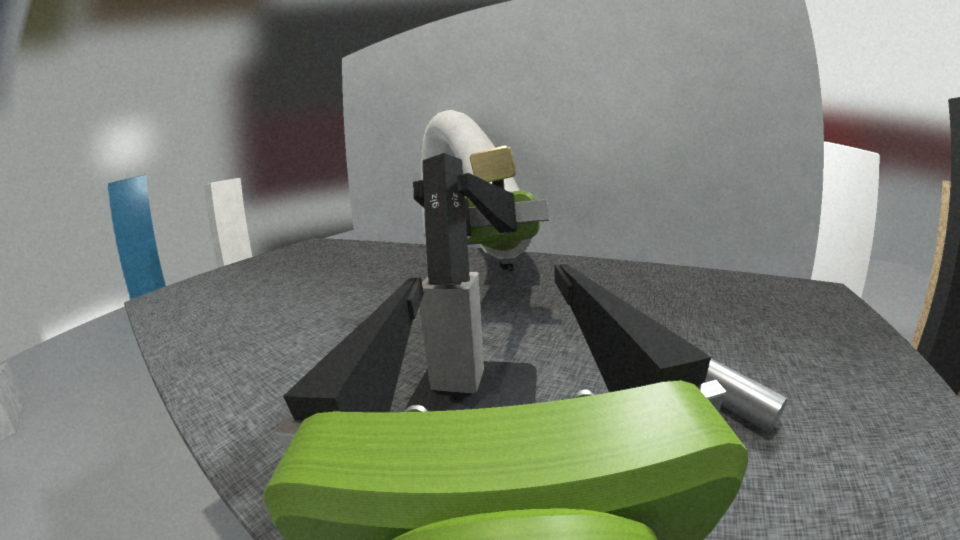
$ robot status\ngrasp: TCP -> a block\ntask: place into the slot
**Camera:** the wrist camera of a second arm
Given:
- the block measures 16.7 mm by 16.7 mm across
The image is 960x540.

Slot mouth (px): [448, 279]
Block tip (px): [449, 282]
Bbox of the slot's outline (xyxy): [429, 275, 466, 285]
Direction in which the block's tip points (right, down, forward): [0.07, 1.00, -0.02]
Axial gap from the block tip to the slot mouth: 0.0036 m
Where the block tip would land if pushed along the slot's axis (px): [450, 288]
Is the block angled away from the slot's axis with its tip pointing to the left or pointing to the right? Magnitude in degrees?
Left, 1°
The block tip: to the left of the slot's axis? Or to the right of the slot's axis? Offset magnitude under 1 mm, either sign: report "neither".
neither
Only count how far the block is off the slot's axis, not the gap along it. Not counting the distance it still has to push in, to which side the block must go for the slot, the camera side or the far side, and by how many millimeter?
To the far side, 16.4 mm.
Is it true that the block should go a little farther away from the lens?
Yes
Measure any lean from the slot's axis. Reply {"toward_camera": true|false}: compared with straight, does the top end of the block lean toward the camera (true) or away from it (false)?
{"toward_camera": false}
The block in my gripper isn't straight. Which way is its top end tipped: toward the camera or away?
Away from the camera.
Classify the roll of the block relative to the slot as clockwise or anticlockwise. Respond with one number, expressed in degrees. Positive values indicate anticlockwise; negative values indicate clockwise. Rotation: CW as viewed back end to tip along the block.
-22
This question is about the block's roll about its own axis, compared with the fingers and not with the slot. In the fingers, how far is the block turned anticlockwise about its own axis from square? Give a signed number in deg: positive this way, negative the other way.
-20
